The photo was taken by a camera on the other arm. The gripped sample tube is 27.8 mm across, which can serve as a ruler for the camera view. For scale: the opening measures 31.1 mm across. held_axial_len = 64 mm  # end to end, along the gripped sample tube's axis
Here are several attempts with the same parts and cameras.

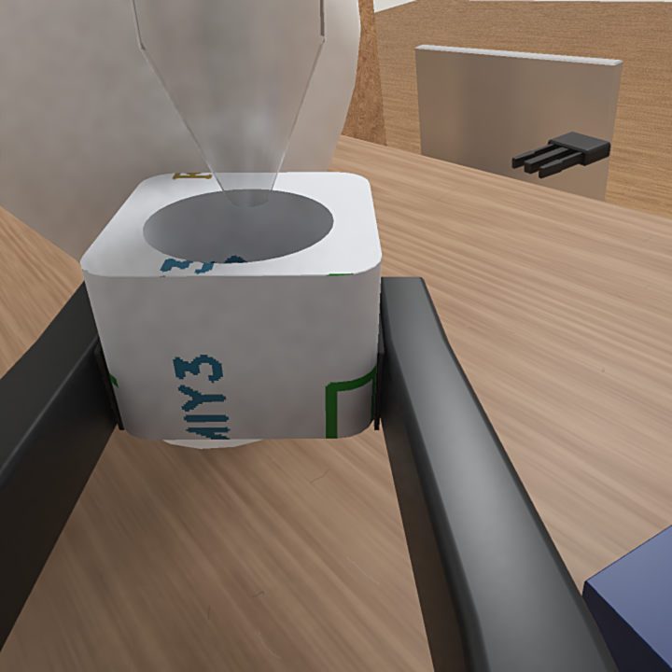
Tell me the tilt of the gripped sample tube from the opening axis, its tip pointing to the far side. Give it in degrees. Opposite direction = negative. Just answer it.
+1
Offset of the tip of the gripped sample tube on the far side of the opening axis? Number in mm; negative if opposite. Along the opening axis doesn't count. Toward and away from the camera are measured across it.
+7
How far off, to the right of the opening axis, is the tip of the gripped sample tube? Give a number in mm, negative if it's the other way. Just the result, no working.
+2

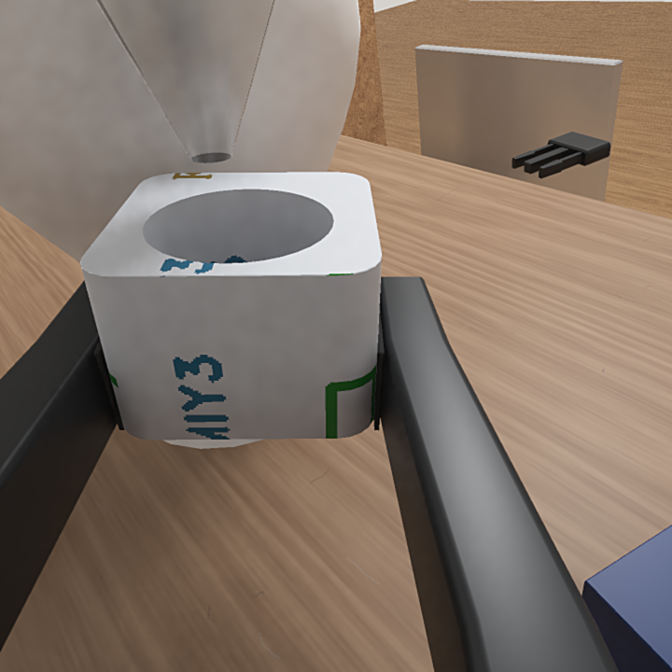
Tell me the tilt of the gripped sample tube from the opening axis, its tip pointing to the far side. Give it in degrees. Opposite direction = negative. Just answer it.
-3
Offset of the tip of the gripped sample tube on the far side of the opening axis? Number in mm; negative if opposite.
+11
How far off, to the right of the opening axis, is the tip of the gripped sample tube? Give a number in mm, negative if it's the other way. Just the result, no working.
-4

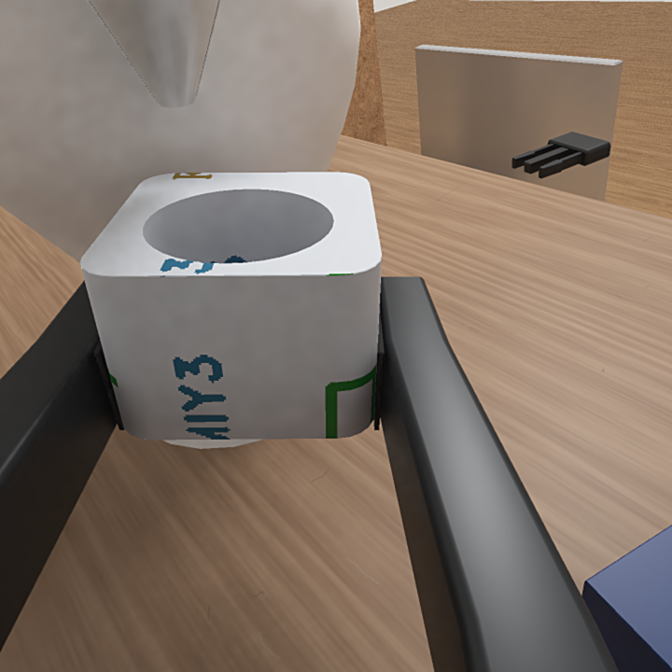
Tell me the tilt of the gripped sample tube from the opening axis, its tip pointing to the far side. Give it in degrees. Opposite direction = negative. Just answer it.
+11
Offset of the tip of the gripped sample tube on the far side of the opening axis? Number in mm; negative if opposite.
+21
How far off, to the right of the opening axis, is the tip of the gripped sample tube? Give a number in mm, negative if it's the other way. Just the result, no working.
-8

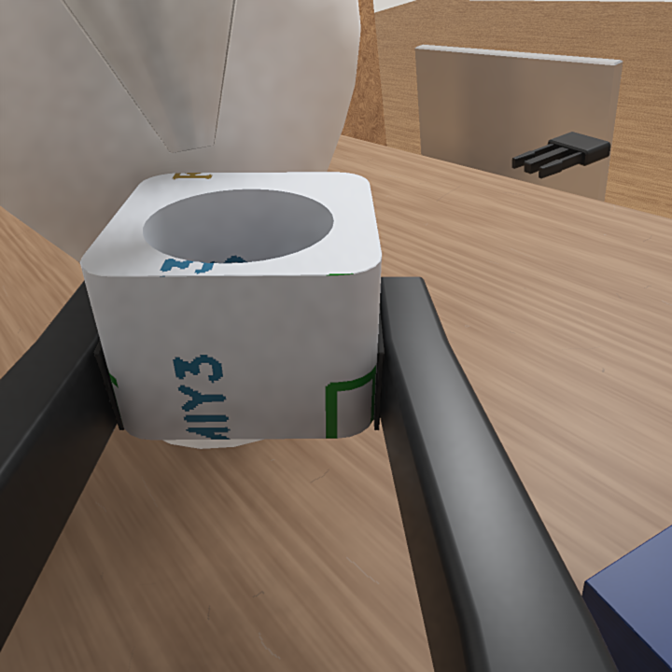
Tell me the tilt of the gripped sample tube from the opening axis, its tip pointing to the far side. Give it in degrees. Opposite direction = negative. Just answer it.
-15
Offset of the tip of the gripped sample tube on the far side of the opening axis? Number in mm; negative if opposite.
+2
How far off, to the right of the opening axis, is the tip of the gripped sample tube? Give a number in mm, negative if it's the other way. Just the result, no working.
-6
